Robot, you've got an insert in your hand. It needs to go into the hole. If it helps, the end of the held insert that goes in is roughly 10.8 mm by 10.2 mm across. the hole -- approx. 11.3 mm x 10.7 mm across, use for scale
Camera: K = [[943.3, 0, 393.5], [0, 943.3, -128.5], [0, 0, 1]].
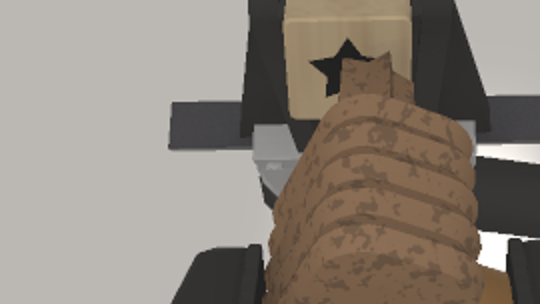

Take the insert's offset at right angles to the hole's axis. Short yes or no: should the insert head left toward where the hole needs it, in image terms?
Yes

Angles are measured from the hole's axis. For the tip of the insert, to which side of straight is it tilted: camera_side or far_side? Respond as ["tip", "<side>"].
["tip", "camera_side"]

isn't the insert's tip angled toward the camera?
yes

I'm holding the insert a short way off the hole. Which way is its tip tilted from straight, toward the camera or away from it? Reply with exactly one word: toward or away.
toward

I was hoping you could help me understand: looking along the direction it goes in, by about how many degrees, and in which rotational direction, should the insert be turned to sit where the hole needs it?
25° counterclockwise

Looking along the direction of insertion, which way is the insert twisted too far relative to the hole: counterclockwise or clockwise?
clockwise

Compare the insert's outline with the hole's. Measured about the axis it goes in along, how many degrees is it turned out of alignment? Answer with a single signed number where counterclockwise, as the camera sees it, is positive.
-25 degrees
